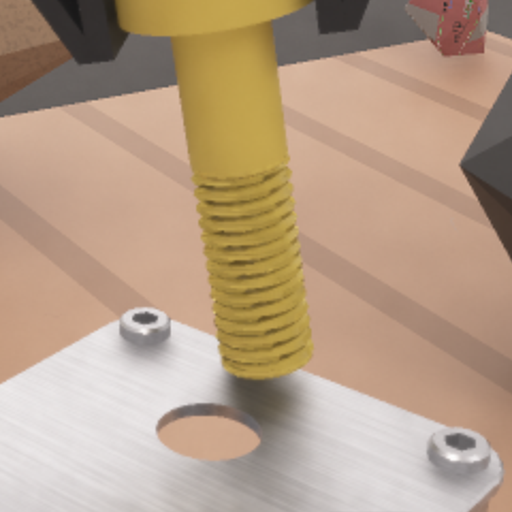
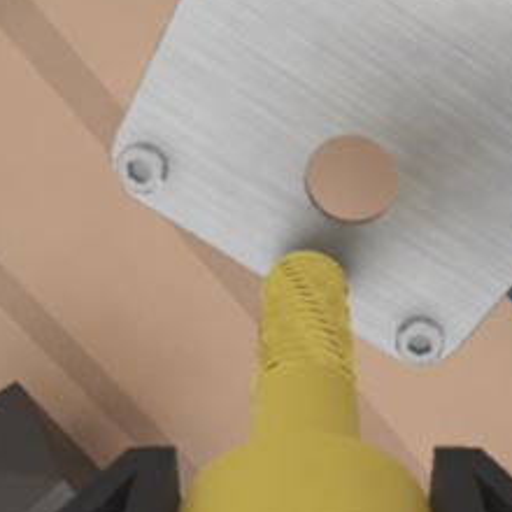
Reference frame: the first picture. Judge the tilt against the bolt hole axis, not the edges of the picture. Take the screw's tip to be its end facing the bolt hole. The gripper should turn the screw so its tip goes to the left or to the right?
So the tip goes to the left.
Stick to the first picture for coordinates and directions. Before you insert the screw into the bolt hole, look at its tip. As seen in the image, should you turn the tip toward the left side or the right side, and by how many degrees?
The left side, 10 degrees
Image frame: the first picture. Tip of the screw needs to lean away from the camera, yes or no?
Yes
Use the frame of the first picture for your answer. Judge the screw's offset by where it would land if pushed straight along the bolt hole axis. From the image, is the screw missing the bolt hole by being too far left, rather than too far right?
No
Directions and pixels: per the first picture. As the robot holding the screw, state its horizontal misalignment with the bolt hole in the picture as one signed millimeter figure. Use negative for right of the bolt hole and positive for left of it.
-6.5 mm
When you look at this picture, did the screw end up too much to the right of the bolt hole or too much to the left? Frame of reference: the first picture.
right
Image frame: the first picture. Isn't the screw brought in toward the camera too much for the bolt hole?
No
